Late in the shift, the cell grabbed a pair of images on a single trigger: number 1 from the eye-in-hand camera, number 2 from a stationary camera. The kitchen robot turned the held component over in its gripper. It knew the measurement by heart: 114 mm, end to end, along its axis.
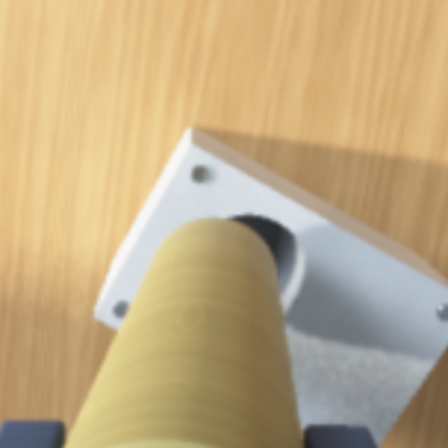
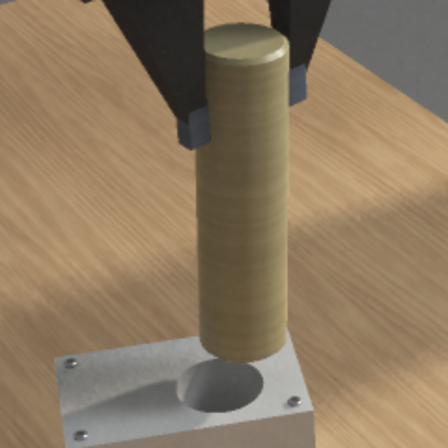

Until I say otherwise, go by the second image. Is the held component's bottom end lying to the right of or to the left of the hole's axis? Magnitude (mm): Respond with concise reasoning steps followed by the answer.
Tip at [243, 340], hole at [219, 385]
Gap along the axis ≈ 16.3 mm
Pushed straight in, it lands at [246, 377]
Its miss has a component of 26.8 px right
Scale that way ≈ 2.87 px/mm
Offset = 26.8 / 2.87 = 9.3 mm
Answer: right, 9.3 mm
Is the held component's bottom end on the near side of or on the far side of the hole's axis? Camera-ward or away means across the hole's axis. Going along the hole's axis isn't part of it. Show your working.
The second image: tip at [243, 340], hole at [219, 385]
The first image: tip at [213, 278], hole at [247, 272]
Let g be the gap along the axis, d the offset away from the second image's camera, and s the offset to the right in the second image
s ≈ 9.3 mm
In the second image it looks 14.6 mm out along the axis: 0.79 g + 0.62 d - 0.01 s = 14.6
In the first image it looks -8.2 mm across the axis (right is positive): -0.78 d - 0.62 s = -8.2
Solving: g = 16.1 mm, d = 3.1 mm
Answer: far side
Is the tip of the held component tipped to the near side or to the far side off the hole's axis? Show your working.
If it were straight, the held component would be seen about 53° from end-on
It's seen about 55° from end-on
Its rear end leans 55 - 53 = 2° to the far side, so its tip points to the near side
Answer: near side
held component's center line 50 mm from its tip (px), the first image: [202, 354]
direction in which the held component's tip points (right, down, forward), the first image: [0.10, -0.21, 0.97]
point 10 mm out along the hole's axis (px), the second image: [217, 362]
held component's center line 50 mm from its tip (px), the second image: [242, 215]
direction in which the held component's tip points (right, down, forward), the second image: [-0.02, 0.86, 0.51]
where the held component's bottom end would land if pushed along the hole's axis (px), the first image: [211, 261]
